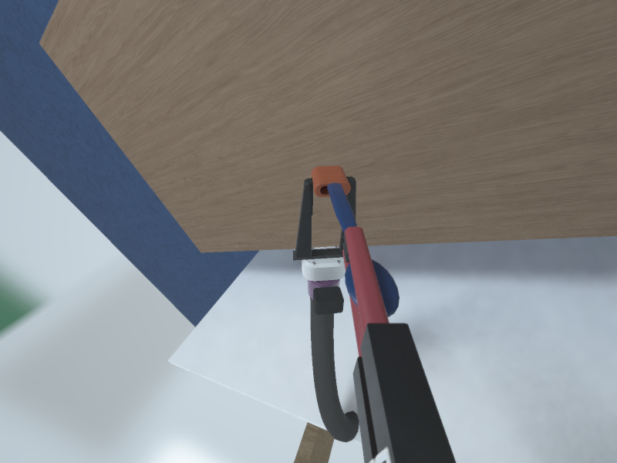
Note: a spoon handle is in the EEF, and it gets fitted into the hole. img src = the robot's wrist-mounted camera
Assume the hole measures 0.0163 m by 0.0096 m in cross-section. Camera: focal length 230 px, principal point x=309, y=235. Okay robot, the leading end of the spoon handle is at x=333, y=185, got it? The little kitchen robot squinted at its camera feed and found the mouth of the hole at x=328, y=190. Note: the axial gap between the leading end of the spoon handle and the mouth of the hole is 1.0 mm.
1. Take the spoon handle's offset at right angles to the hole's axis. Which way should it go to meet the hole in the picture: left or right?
Left
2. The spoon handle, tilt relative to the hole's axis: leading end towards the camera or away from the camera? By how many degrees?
away, 1°
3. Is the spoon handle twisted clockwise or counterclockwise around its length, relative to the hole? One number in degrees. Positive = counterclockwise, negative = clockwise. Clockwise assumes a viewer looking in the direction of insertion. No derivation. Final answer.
0
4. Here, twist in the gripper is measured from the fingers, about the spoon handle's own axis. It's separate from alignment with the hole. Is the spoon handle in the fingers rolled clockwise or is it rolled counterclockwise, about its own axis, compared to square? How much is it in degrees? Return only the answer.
0°
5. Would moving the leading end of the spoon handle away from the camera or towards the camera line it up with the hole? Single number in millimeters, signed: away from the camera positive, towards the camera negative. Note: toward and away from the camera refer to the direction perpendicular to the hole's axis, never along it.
4.1
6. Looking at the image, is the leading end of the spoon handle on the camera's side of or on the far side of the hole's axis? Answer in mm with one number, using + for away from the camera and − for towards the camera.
-4.1
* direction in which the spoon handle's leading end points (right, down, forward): [-0.09, -0.62, 0.78]
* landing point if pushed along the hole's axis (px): x=333, y=184
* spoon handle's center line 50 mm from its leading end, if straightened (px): x=343, y=214
